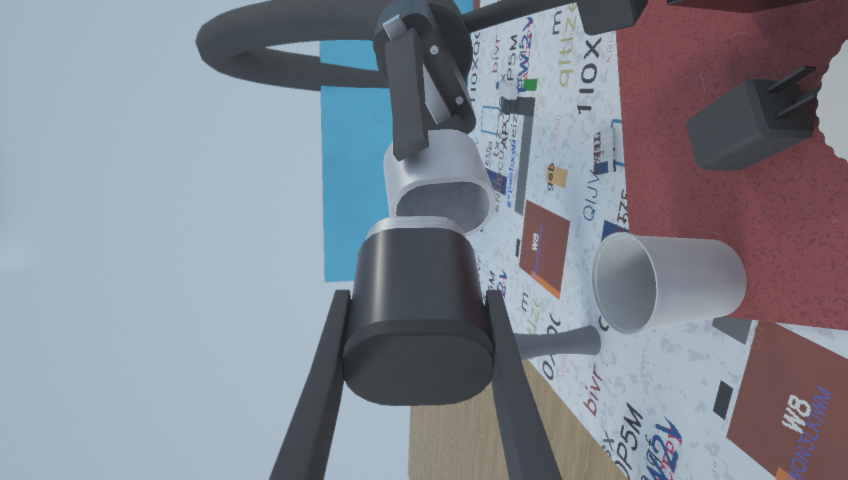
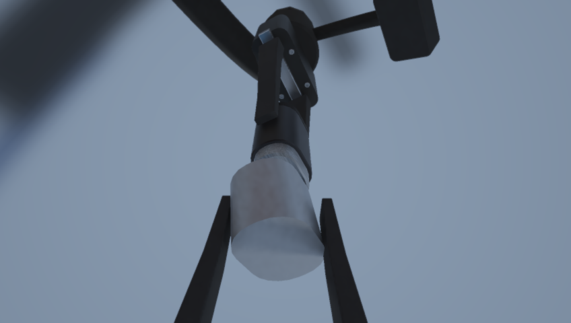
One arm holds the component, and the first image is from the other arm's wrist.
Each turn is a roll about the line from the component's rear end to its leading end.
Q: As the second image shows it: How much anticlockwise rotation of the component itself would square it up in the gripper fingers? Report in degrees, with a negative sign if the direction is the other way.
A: -27
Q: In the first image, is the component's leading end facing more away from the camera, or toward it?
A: Toward
